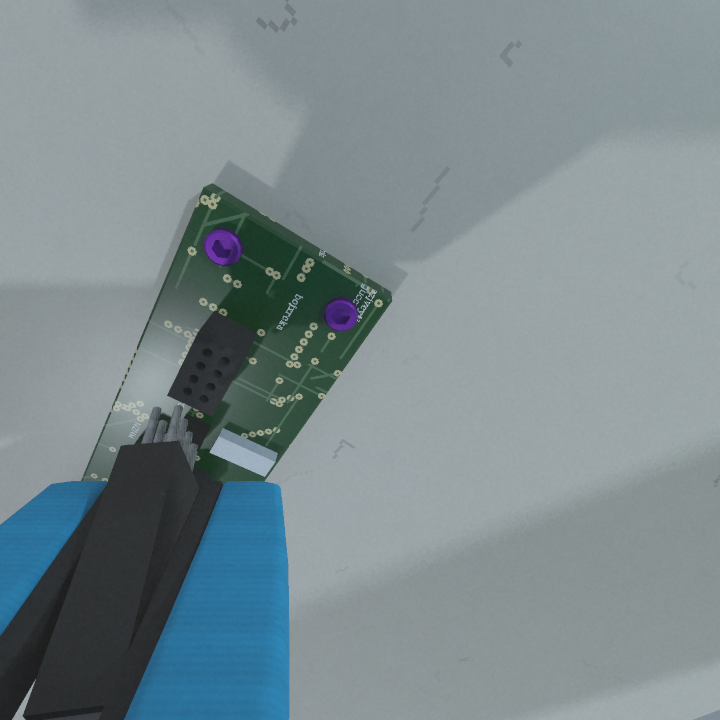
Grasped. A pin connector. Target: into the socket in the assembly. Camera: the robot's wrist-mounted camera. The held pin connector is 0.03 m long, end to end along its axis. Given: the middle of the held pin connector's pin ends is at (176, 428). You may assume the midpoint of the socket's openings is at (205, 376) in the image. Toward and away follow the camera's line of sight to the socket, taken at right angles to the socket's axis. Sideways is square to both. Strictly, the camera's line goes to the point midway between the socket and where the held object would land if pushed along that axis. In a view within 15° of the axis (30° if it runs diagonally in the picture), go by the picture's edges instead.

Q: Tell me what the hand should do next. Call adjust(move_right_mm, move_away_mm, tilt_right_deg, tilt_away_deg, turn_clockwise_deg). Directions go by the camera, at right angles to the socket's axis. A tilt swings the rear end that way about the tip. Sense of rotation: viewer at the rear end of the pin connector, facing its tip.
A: adjust(-0.2, -2.7, -13, -6, 32)
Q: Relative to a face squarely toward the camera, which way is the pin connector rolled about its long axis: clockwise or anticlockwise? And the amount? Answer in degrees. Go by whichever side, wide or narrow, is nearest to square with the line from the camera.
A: anticlockwise, 23°
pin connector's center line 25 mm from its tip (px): (117, 656)
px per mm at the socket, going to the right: 7.3
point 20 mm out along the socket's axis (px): (143, 479)
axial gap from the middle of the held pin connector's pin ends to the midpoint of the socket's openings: 8.7 mm
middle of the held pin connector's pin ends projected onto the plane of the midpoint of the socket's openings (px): (199, 390)
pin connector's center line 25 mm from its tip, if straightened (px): (55, 630)
